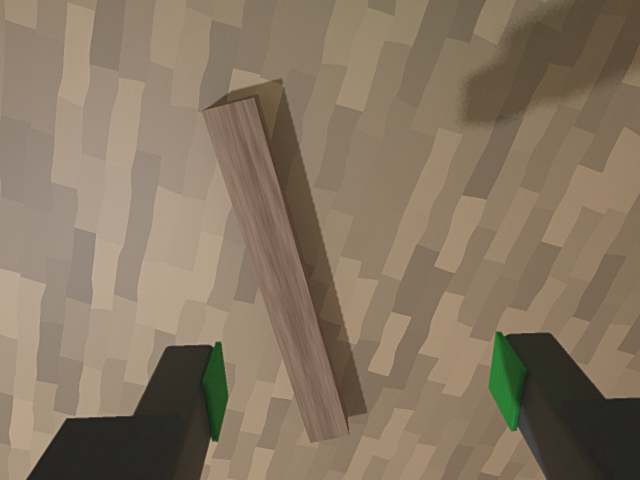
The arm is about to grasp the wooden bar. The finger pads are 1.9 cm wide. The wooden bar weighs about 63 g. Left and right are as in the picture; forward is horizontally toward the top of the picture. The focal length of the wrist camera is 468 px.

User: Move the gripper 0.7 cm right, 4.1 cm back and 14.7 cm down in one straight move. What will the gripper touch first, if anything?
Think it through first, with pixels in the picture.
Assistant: Path of the gripper's tip: [358, 364] to [344, 267]
Height above the table: 14.3 cm to -0.5 cm
After 12.9 cm, a finger hits the wooden bar at [277, 262].
Answer: The wooden bar

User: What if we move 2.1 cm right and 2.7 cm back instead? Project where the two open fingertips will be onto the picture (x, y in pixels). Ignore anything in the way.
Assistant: [302, 442] and [547, 433]

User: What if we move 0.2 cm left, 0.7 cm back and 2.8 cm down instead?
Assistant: [234, 334] and [452, 326]
